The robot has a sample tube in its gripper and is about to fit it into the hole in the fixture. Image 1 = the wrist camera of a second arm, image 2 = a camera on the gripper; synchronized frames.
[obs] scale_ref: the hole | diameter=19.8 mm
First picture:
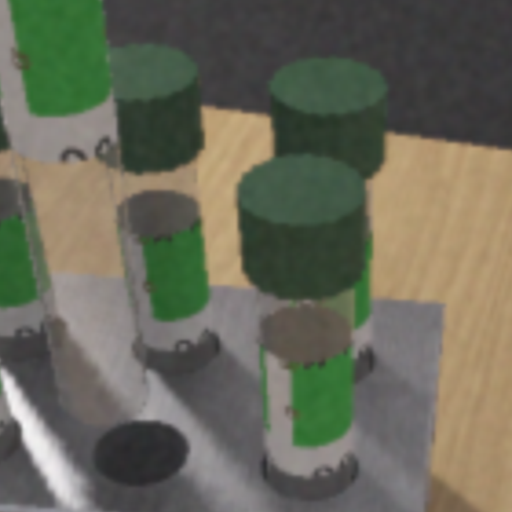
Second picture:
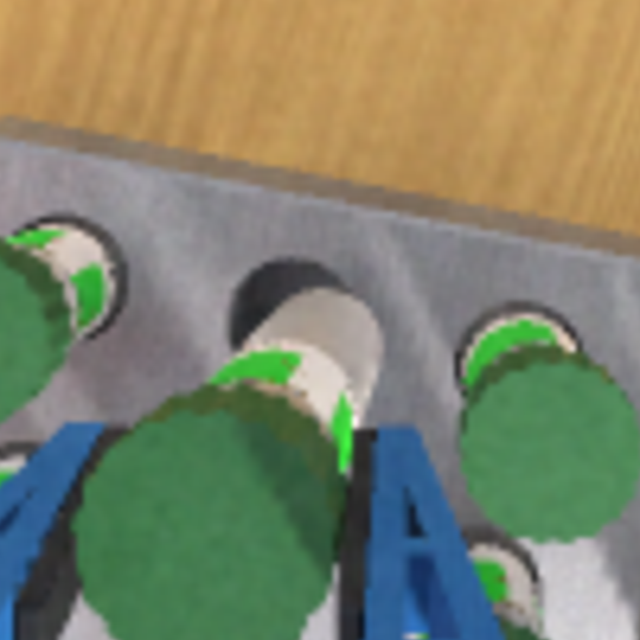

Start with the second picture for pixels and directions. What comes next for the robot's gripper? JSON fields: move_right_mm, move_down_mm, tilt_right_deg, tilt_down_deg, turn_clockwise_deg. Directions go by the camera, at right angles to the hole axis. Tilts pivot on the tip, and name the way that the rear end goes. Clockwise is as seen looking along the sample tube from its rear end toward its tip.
{"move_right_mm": -5.3, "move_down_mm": -1.8, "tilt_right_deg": 2, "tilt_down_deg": 1, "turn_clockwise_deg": 0}

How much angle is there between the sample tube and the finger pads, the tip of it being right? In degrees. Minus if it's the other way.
2
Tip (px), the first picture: [105, 399]
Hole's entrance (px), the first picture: [141, 452]
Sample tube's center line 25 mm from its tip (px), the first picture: [88, 292]
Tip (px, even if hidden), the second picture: [323, 348]
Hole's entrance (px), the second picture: [291, 323]
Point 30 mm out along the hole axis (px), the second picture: [276, 354]
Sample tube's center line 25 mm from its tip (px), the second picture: [306, 375]
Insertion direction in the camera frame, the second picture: [-0.01, -0.04, 1.00]
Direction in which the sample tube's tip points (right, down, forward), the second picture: [0.03, -0.03, 1.00]
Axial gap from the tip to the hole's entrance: 12.7 mm
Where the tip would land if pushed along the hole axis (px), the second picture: [327, 335]
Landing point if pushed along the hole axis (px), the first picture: [115, 447]

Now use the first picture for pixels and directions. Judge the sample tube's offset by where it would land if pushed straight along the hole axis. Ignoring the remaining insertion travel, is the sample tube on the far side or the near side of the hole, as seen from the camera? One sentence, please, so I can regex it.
It is on the far side.

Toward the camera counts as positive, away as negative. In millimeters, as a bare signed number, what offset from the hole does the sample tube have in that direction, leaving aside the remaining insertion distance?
-2.7

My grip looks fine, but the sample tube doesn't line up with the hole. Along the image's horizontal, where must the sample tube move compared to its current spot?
To the right of it.

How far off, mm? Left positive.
4.9 mm
